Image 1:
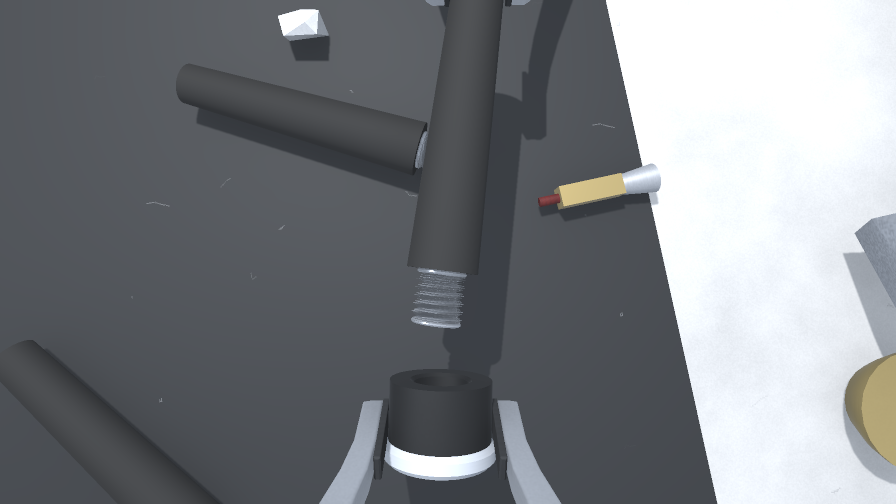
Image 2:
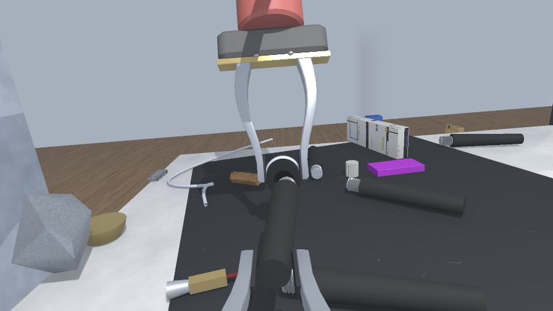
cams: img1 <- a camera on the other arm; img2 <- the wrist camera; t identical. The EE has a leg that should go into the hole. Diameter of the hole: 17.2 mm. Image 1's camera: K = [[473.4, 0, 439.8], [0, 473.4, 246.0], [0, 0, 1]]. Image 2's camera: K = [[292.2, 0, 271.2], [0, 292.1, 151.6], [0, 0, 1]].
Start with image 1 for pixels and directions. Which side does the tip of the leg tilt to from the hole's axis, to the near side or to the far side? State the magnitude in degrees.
far side, 0.3°
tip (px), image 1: (435, 324)
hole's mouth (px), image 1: (441, 379)
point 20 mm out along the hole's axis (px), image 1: (442, 314)
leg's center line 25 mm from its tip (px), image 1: (445, 244)
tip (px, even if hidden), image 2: (286, 185)
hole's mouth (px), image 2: (283, 180)
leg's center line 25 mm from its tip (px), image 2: (285, 196)
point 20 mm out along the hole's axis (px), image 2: (284, 188)
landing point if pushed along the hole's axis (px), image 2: (285, 178)
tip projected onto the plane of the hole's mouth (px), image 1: (434, 380)
